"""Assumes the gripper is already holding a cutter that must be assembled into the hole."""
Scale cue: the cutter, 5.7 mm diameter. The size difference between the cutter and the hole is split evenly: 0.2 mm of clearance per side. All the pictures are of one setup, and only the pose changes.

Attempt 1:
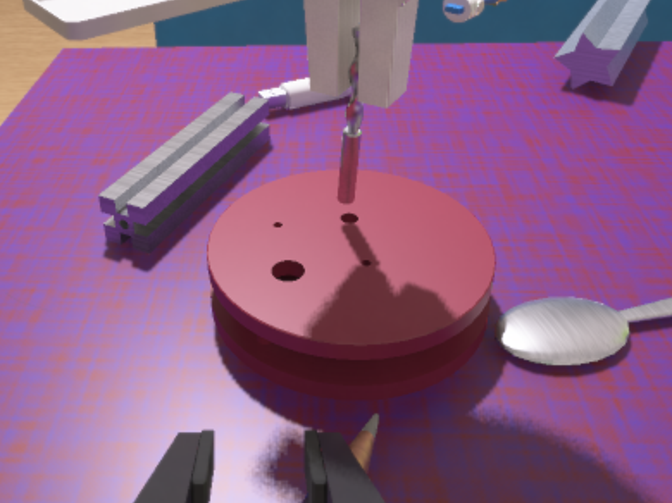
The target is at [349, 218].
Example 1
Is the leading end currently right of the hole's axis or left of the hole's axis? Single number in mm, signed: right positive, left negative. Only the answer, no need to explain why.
-1

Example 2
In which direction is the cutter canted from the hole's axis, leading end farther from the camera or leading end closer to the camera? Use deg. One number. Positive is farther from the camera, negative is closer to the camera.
7

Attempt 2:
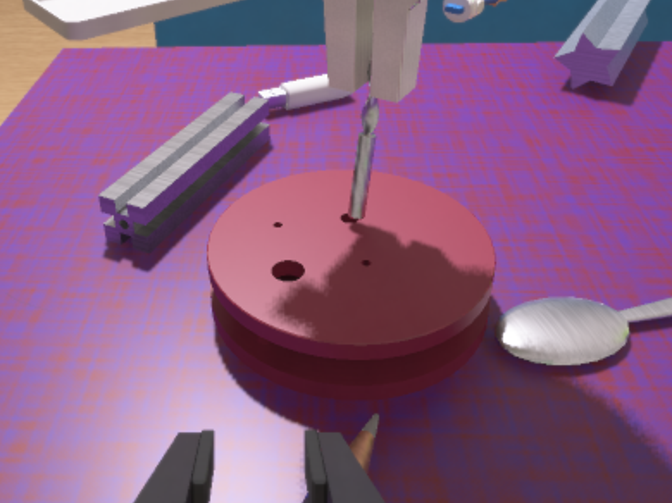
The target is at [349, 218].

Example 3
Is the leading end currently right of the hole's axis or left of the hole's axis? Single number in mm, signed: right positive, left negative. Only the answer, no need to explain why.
2

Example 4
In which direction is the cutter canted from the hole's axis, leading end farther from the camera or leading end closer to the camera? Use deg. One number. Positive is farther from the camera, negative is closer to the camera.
-18

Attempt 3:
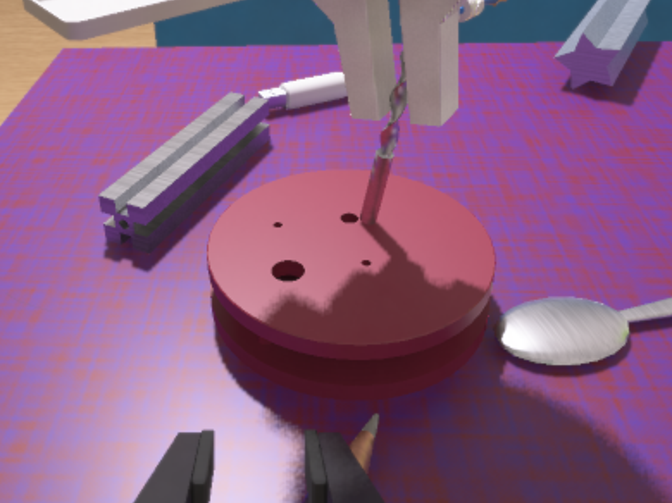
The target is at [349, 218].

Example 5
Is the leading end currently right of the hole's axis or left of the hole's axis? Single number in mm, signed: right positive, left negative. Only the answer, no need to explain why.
6

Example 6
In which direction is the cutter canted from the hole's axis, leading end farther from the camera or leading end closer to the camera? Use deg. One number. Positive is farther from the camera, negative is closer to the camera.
5

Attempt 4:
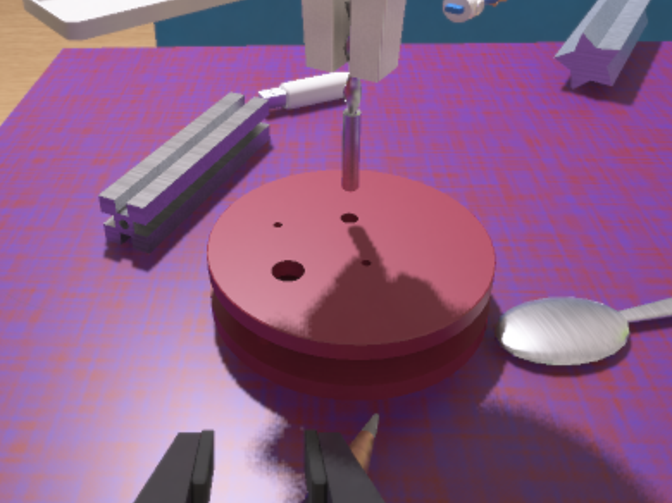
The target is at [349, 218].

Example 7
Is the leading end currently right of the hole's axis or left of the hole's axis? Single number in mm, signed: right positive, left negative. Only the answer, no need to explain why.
0

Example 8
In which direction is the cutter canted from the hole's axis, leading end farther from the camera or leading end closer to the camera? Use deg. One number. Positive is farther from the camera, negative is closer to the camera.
0

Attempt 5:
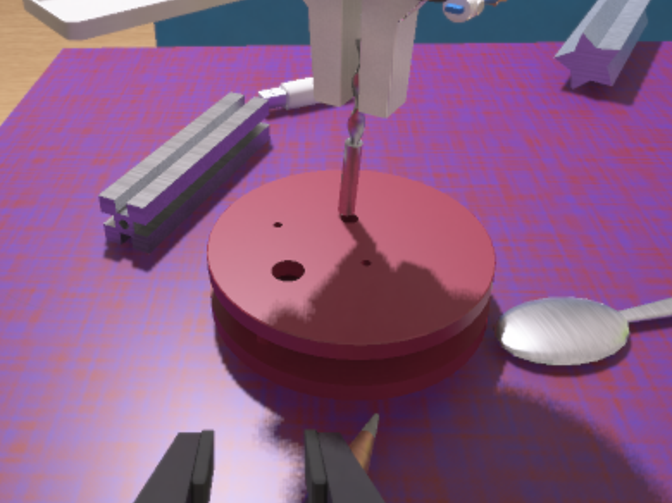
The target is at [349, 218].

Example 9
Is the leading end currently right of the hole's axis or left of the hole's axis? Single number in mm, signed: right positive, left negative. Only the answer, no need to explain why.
-1

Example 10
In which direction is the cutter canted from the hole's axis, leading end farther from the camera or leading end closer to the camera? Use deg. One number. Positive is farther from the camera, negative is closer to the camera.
3

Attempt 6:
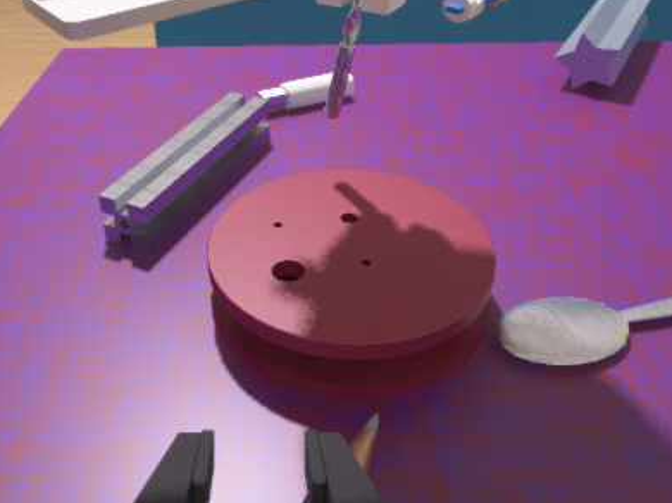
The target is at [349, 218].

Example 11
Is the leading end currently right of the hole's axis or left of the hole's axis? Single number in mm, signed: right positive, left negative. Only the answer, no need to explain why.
-7

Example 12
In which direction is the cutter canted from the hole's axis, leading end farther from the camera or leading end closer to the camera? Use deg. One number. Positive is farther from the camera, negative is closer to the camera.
1

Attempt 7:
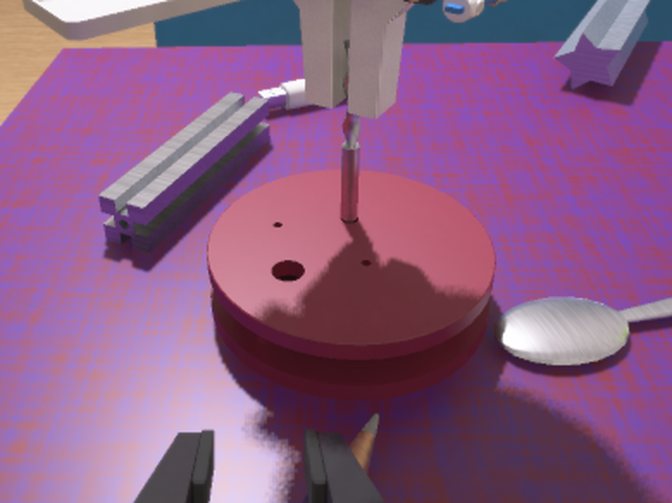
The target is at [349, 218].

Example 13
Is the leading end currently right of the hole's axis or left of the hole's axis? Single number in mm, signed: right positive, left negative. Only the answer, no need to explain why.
0

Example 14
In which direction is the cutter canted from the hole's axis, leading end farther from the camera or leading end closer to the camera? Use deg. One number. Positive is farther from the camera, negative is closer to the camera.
0

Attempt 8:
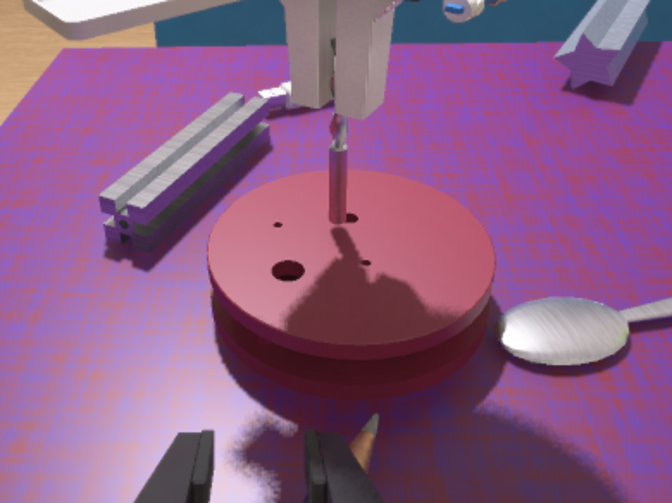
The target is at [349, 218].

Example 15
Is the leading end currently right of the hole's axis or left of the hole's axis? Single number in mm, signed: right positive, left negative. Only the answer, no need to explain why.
-4

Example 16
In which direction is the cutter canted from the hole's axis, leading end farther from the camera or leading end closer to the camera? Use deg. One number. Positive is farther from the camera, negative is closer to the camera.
0
